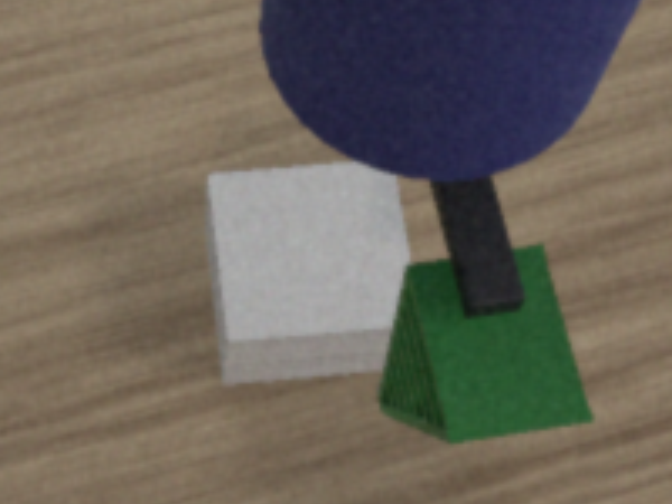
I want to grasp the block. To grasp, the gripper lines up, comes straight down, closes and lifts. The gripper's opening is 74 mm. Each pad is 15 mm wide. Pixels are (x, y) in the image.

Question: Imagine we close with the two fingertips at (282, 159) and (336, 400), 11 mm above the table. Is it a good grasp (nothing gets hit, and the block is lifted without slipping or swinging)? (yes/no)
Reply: yes
